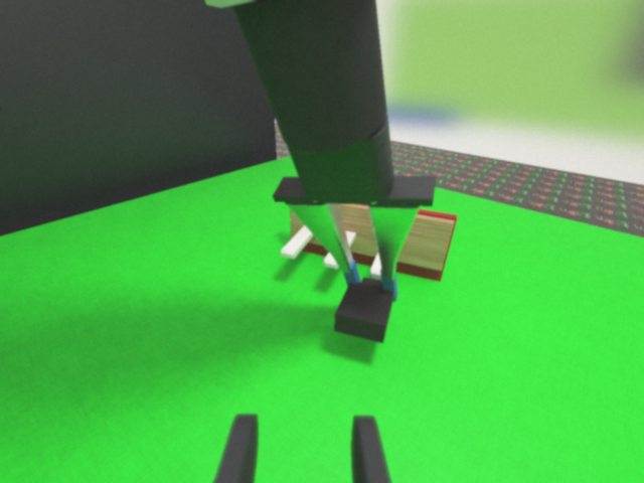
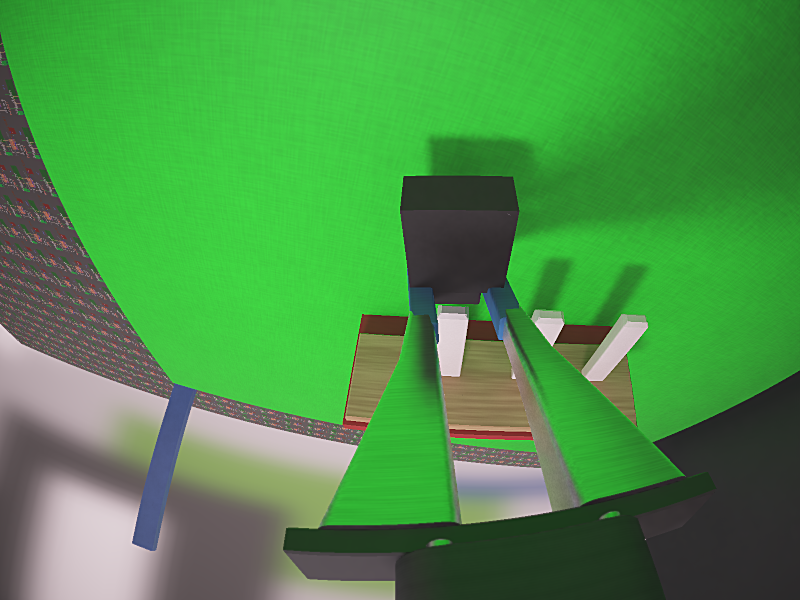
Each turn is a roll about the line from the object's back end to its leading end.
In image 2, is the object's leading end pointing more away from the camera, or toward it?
Away

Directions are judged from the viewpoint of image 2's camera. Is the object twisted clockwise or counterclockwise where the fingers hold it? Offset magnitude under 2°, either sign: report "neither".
Clockwise

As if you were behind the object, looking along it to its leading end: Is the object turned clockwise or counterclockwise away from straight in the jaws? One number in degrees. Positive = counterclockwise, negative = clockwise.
-7
